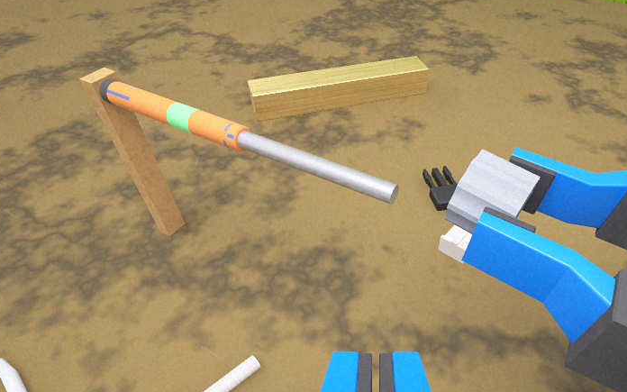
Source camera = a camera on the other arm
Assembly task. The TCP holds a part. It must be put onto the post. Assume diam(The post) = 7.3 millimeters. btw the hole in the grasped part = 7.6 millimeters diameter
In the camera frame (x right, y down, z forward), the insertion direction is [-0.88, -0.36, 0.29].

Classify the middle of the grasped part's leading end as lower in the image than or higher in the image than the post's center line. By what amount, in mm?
10.7 mm higher
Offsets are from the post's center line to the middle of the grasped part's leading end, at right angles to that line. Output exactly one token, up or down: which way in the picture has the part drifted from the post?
up
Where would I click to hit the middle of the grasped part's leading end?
(464,185)
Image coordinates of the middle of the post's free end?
(394,194)
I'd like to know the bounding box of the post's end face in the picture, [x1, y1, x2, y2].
[389, 184, 398, 204]
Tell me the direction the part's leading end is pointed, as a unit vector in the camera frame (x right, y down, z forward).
[-0.82, -0.50, 0.27]
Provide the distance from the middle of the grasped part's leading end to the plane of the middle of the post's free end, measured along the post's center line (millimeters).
22.3
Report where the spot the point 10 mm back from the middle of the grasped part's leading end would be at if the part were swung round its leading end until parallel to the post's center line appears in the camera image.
(494,195)
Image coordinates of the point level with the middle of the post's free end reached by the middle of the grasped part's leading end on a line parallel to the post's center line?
(402,164)
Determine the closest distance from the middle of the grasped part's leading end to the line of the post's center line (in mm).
11.1
